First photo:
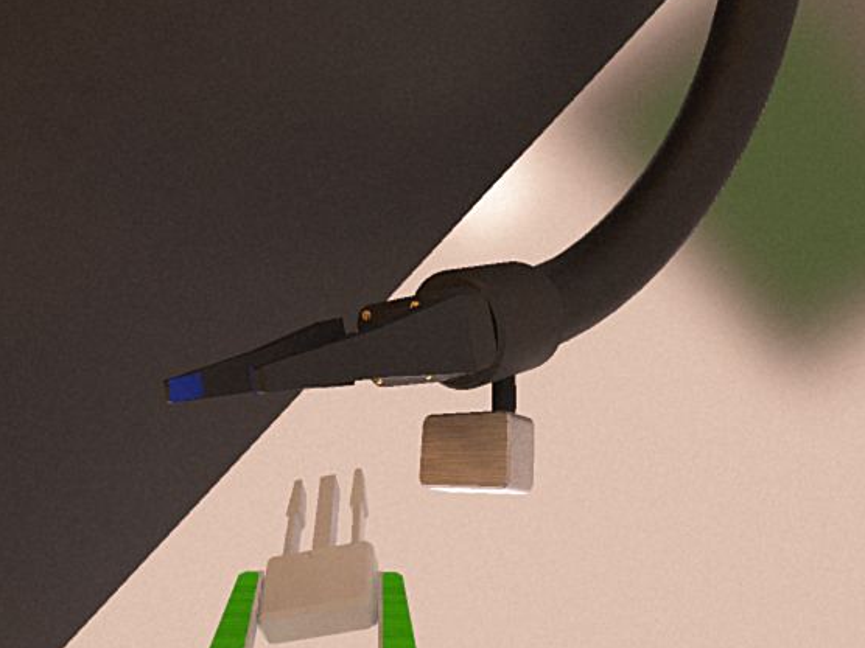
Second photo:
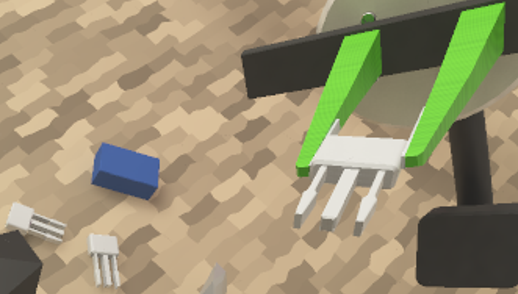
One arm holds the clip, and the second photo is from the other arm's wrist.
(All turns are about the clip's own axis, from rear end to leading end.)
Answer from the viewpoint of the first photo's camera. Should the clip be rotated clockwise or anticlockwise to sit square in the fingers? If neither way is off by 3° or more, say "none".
clockwise
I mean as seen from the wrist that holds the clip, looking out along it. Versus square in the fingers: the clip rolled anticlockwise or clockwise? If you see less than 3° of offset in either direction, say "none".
anticlockwise
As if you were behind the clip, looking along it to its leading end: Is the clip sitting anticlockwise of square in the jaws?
yes
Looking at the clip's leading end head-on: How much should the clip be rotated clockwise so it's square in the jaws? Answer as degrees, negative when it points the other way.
-13
